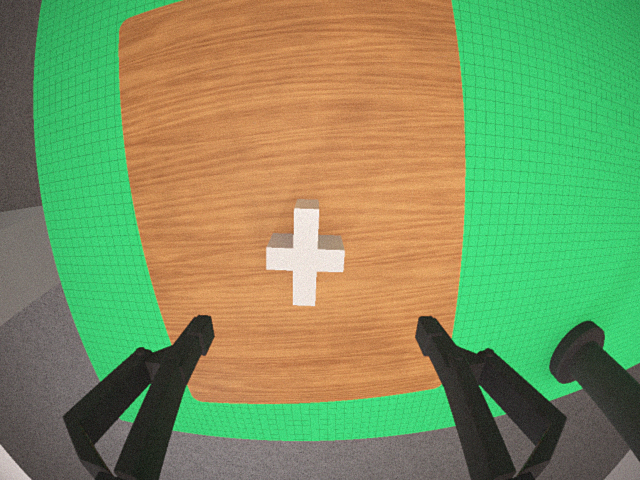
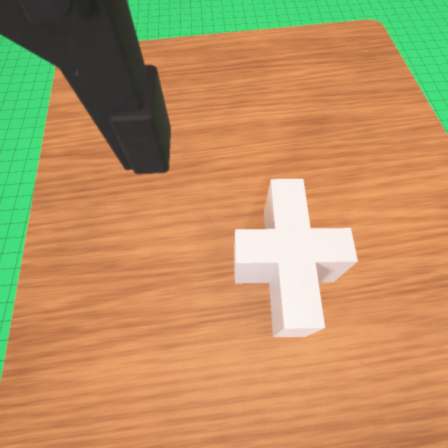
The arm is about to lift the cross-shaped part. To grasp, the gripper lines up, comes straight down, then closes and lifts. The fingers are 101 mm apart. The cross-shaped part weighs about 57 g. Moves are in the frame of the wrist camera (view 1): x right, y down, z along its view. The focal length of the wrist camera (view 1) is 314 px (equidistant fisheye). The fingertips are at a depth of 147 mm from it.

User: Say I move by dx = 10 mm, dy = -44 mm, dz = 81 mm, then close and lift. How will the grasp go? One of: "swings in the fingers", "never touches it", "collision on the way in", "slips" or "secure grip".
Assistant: secure grip
